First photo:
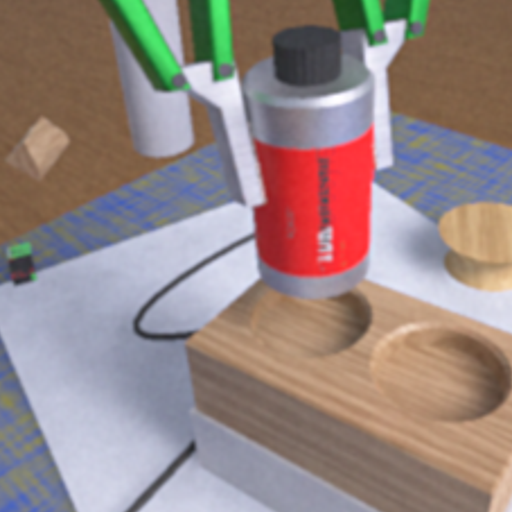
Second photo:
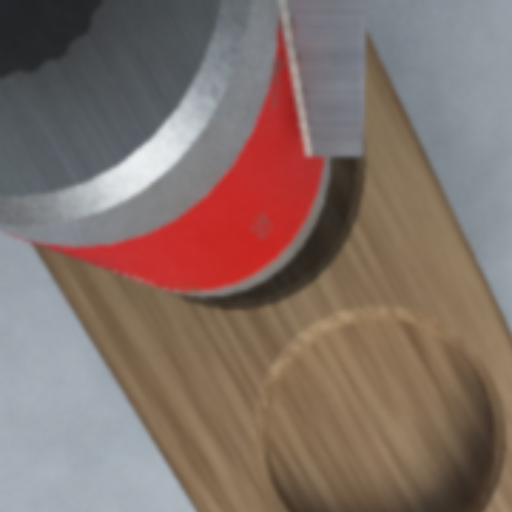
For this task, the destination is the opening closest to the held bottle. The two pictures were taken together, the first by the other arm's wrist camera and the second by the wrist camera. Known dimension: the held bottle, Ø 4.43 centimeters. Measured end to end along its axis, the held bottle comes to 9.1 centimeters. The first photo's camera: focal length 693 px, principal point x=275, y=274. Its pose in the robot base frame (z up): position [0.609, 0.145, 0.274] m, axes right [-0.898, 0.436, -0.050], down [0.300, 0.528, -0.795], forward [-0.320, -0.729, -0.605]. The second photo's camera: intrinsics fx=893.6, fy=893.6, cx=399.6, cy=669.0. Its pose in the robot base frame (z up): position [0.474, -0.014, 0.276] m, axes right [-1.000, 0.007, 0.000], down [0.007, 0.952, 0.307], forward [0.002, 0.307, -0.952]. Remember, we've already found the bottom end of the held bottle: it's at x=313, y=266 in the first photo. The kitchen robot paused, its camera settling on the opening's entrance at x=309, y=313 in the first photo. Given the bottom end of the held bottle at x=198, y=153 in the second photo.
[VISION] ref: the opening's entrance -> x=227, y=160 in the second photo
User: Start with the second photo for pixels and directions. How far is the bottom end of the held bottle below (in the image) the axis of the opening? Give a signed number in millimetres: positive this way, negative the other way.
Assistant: 4.6

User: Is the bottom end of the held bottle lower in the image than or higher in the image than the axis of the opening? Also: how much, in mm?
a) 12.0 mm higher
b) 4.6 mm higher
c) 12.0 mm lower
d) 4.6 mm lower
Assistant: d
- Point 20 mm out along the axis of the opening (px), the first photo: x=308, y=275
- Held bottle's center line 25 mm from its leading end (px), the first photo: x=311, y=213
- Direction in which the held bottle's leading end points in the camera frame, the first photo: [0.06, 0.79, 0.61]
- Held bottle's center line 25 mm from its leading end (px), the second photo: x=157, y=109
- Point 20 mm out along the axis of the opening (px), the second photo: x=205, y=133
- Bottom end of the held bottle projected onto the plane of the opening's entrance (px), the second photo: x=228, y=187
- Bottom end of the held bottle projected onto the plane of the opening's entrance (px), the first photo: x=314, y=319

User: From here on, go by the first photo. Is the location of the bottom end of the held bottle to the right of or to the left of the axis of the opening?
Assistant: Right

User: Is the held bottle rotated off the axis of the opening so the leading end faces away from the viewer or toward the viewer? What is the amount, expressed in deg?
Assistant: 0°
